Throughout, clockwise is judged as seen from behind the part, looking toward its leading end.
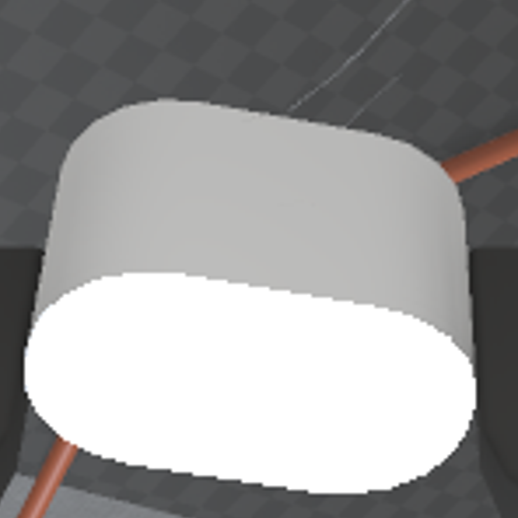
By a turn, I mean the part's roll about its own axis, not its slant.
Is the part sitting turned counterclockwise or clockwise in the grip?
clockwise
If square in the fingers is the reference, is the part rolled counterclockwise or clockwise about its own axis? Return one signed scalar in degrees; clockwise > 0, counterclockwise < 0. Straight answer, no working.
+13
